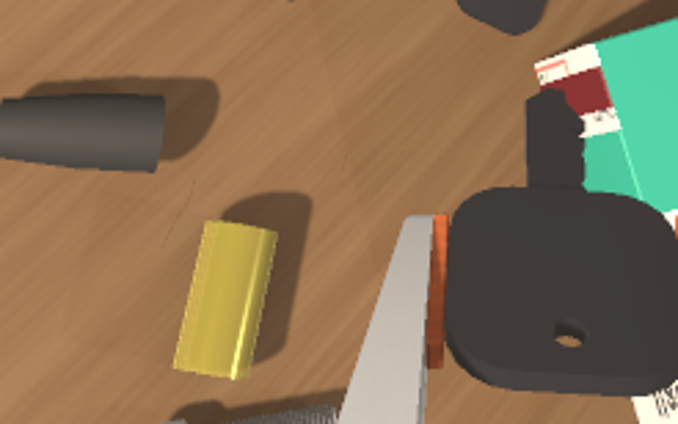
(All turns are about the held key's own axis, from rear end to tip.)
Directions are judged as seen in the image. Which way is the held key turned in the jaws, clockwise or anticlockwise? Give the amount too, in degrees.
Clockwise, 4°

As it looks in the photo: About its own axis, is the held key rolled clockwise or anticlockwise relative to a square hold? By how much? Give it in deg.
Clockwise, 4°
